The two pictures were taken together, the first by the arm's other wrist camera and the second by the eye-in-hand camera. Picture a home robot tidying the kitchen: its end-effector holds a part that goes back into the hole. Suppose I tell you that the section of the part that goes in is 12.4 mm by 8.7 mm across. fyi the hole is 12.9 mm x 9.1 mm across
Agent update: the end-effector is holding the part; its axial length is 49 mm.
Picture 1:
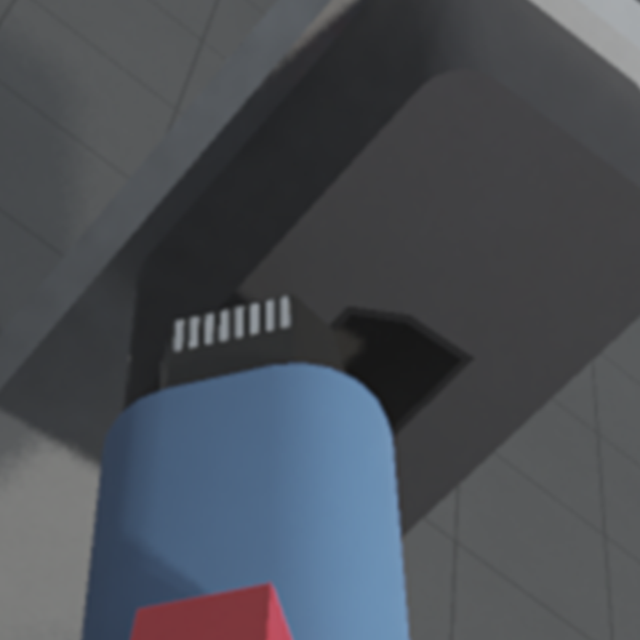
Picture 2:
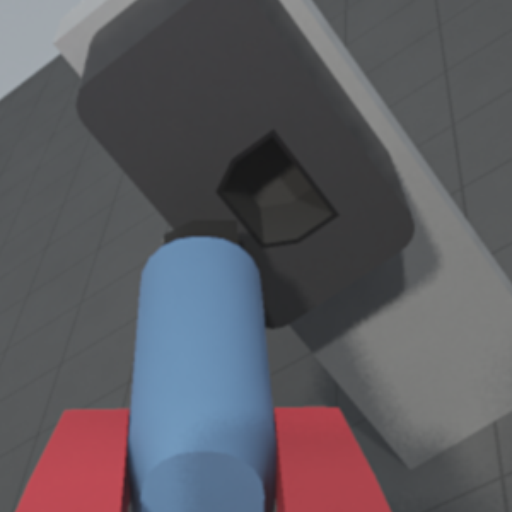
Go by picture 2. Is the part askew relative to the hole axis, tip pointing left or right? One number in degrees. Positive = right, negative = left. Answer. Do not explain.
0.0
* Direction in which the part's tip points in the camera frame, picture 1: [0.00, -0.61, 0.79]
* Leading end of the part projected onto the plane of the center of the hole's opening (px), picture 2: (200, 242)
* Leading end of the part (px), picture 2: (200, 266)
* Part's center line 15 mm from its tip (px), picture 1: (247, 490)
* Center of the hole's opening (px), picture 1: (360, 384)
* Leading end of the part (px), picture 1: (249, 356)
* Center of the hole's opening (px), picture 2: (272, 197)

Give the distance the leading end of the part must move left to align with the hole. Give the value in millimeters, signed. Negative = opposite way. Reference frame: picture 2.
-9.4

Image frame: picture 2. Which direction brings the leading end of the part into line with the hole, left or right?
Right
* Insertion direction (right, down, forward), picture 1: [0.00, -0.61, 0.79]

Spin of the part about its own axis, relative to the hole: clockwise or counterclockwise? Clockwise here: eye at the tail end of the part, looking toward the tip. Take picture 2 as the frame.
Clockwise

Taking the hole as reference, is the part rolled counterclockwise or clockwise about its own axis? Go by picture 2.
Clockwise
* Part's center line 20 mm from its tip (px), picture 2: (201, 350)
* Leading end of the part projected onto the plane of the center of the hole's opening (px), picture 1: (250, 304)

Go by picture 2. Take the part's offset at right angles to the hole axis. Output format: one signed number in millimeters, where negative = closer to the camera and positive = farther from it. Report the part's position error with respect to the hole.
5.4

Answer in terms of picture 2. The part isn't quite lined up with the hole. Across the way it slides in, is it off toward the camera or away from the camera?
away
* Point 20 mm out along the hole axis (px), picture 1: (371, 559)
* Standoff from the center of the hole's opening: 6.5 mm
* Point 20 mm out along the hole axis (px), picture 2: (282, 271)

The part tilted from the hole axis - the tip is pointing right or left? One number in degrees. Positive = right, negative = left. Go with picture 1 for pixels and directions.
0.0
